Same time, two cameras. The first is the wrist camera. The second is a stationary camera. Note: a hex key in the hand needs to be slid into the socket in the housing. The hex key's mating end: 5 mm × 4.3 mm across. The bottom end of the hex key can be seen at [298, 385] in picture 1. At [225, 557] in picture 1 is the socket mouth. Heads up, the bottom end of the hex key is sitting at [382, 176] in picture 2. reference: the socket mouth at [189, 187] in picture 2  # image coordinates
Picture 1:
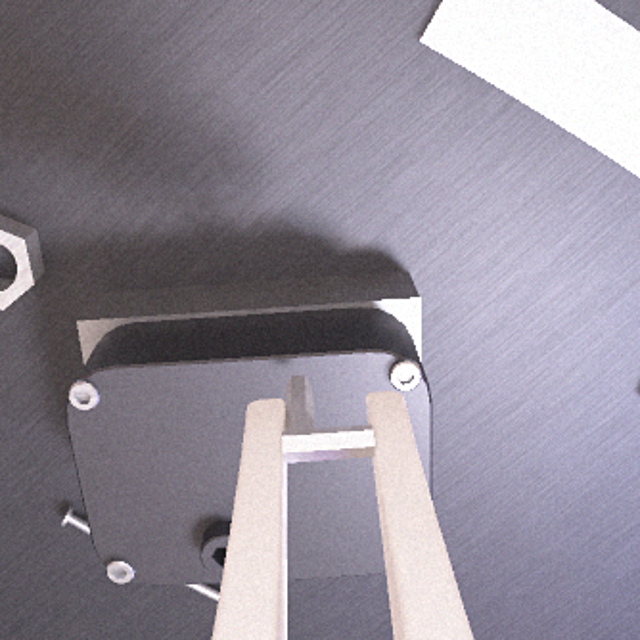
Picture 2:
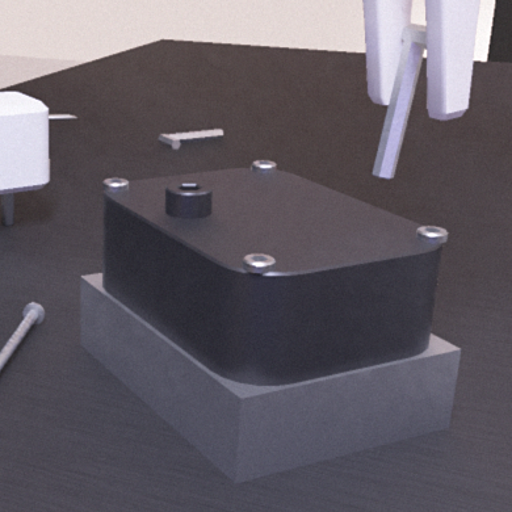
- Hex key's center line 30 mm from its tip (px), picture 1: [299, 441]
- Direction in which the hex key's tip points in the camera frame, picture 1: [-0.01, -0.18, 0.98]
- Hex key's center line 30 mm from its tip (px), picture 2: [414, 44]
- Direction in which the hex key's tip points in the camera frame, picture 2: [-0.14, 0.93, 0.32]
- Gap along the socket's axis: 2.5 mm
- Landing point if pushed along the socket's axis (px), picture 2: [381, 187]
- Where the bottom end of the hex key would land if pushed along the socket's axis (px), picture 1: [298, 380]
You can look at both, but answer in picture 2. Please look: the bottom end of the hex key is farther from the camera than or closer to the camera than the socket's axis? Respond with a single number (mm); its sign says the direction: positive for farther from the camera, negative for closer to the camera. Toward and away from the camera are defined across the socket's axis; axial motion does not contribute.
8.9
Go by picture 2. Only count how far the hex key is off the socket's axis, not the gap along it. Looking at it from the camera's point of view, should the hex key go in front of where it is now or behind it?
front
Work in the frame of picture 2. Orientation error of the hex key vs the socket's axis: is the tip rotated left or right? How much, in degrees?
Left, 7°
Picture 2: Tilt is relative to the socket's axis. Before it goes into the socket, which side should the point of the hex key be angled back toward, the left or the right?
It should be angled back toward the right.
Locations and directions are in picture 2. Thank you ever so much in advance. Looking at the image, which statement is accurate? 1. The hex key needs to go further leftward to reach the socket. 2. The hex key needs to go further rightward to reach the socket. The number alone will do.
1
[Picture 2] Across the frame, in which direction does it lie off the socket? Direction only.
right
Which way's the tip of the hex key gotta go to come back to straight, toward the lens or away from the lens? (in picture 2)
Away
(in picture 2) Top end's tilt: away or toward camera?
away
